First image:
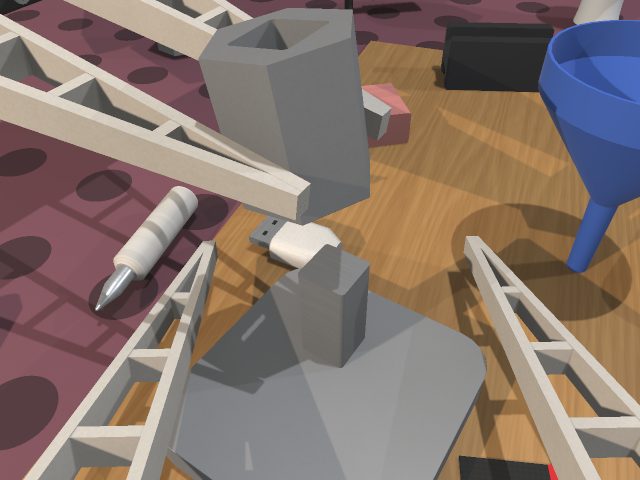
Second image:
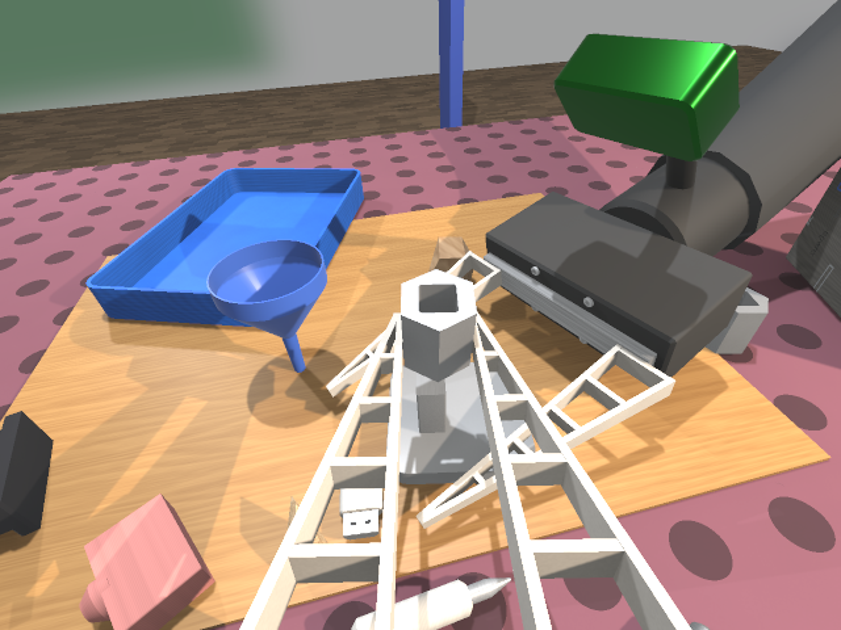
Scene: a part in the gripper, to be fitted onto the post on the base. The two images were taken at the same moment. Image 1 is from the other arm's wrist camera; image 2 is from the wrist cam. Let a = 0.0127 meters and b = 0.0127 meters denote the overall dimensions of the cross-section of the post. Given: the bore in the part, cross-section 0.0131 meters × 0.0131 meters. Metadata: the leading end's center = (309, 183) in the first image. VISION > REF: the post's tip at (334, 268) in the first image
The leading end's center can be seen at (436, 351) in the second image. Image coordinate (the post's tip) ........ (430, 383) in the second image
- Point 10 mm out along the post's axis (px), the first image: (334, 236)
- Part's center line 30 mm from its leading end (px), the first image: (278, 35)
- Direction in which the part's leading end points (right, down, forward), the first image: [0.16, 0.77, 0.62]
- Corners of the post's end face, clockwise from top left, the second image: (416, 373), (444, 372), (446, 394), (416, 395)
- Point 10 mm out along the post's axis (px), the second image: (430, 367)
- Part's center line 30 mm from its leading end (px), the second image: (437, 298)
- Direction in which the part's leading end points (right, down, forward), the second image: [0.01, 0.66, 0.75]
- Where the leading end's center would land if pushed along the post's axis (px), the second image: (437, 391)
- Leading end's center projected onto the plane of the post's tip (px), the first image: (312, 268)
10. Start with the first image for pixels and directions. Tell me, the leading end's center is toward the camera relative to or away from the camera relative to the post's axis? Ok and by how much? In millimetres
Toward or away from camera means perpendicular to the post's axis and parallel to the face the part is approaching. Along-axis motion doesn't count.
Away, 0.2 mm
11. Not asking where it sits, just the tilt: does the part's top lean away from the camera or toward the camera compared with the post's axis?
Away
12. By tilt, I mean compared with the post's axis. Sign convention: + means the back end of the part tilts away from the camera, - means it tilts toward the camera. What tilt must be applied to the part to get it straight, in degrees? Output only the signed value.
-3
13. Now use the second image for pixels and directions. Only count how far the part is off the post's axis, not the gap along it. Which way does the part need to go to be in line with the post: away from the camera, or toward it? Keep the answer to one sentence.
It needs to go away from the camera.
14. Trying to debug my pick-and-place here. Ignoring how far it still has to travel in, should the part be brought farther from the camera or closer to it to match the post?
Farther
